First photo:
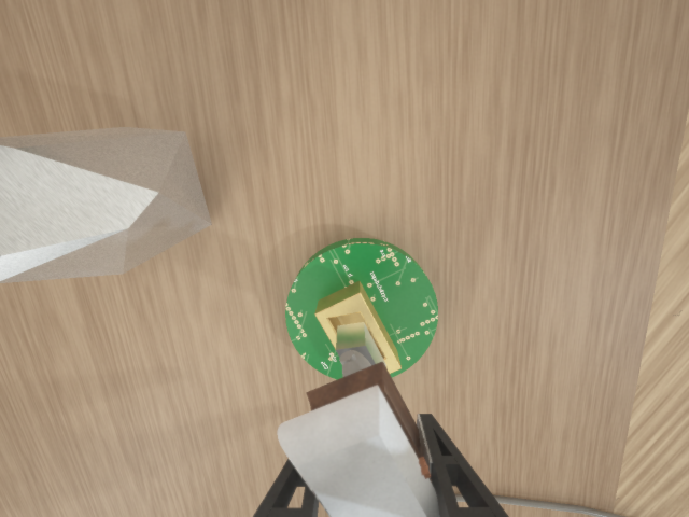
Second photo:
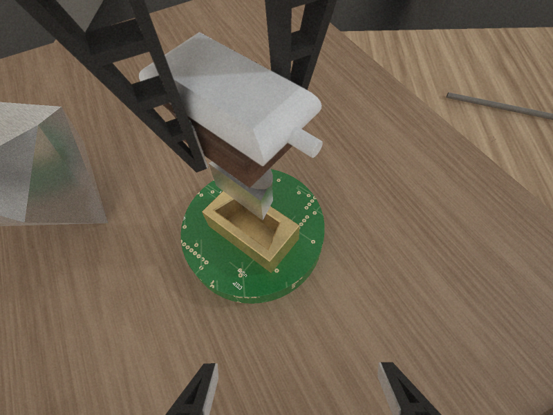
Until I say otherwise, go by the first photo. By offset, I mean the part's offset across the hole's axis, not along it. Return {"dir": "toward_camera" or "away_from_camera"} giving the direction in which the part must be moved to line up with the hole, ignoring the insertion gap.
{"dir": "away_from_camera"}
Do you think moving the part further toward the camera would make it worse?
Yes
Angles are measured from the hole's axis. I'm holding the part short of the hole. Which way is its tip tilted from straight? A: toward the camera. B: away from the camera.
A
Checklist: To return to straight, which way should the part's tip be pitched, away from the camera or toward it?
The tip should be pitched 2° away from the camera.
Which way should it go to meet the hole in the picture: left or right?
Left
